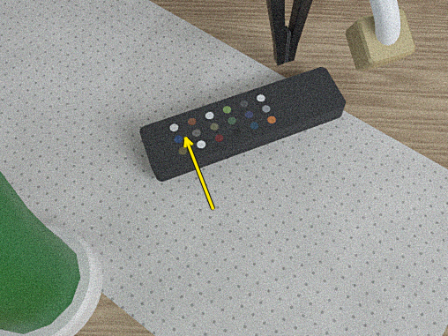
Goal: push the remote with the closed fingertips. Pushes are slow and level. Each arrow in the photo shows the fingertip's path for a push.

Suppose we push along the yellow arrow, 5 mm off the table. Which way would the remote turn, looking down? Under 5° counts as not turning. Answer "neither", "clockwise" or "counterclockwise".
clockwise
